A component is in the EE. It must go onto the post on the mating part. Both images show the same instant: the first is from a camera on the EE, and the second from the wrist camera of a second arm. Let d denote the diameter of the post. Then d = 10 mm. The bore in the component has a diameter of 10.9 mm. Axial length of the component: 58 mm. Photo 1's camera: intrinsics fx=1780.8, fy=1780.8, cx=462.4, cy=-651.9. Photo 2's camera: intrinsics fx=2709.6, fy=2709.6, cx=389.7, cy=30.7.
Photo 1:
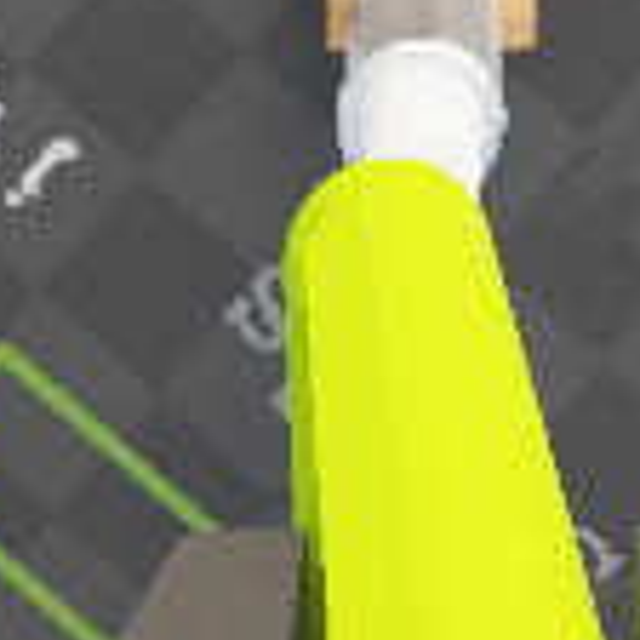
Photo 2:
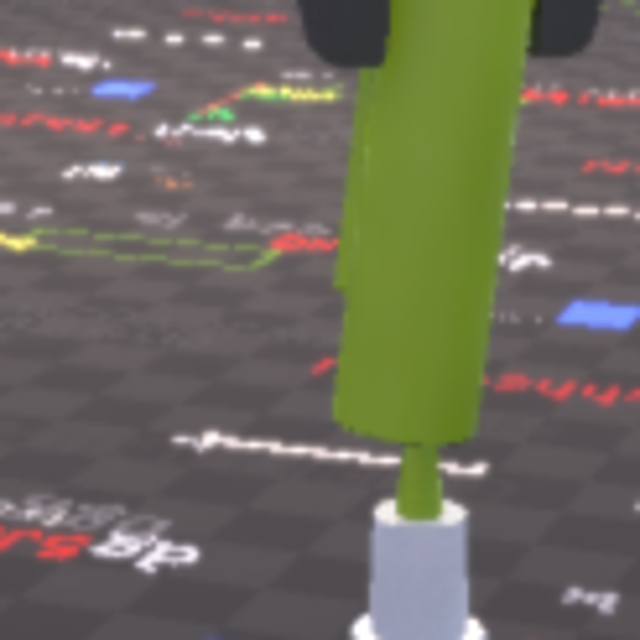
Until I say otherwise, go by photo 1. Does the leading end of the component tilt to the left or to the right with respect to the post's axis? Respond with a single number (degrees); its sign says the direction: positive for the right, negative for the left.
-7
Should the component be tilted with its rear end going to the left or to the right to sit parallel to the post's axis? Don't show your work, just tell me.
Left
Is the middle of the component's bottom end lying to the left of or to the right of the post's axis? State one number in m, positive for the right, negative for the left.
-0.002
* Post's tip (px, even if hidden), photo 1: [413, 251]
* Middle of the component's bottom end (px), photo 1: [387, 258]
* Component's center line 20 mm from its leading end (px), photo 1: [415, 432]
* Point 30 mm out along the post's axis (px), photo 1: [398, 536]
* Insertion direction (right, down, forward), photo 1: [0.00, 0.01, 1.00]
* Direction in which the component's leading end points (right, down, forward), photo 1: [-0.12, 0.01, 0.99]
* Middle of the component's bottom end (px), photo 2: [403, 425]
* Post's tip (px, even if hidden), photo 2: [420, 433]
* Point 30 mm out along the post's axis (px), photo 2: [423, 135]
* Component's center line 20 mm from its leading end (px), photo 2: [429, 226]
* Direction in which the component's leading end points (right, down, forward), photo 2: [-0.12, 0.99, 0.12]
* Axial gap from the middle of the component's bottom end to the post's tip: 0.001 m
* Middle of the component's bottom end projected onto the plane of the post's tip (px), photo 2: [403, 435]
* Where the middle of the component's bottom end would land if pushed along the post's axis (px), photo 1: [388, 251]
